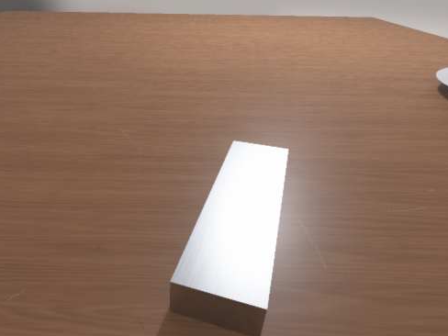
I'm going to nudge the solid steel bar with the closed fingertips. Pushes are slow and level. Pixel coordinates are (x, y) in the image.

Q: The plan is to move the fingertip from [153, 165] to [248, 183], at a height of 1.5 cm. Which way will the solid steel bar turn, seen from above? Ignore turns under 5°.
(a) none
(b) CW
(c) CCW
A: b
